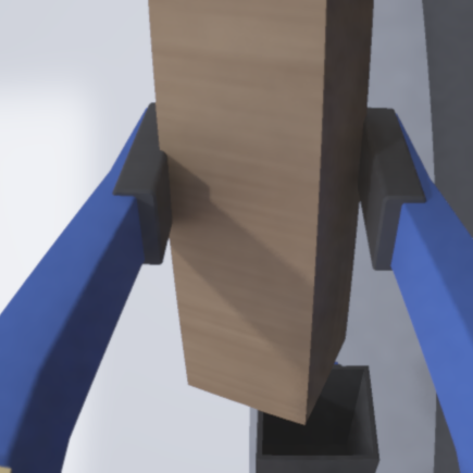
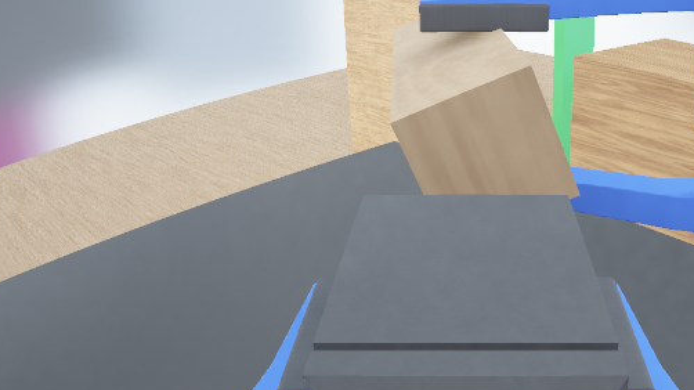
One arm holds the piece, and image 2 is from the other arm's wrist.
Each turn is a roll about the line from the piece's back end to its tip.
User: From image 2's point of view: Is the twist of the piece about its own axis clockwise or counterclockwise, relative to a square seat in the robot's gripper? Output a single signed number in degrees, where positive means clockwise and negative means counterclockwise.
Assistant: -22.3
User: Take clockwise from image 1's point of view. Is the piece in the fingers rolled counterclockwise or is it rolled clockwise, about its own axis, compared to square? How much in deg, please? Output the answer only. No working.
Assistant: clockwise, 22.3°
